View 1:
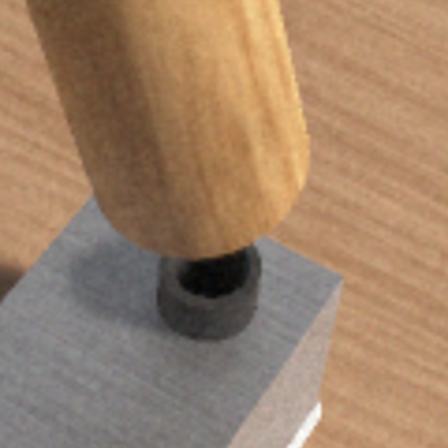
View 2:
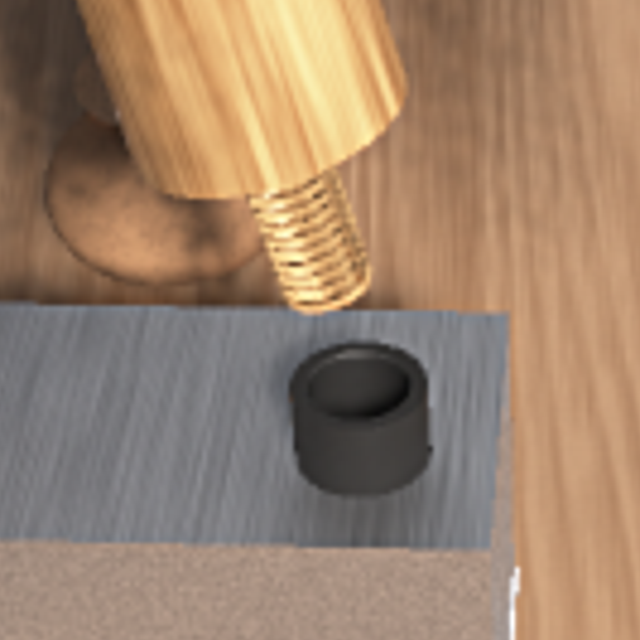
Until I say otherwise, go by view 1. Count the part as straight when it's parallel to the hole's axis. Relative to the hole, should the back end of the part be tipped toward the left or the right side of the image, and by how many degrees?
Toward the right side, 9 degrees
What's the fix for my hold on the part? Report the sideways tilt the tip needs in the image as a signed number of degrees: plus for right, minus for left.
-9°
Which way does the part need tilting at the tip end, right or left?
Left
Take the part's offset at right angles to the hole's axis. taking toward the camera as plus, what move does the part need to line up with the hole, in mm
-2.2 mm
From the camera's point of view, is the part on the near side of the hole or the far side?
The near side.
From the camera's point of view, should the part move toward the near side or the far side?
Toward the far side.
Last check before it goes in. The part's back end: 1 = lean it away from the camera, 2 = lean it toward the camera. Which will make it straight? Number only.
1
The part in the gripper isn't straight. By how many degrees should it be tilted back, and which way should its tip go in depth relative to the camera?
10°, tip toward the camera
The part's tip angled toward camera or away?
away
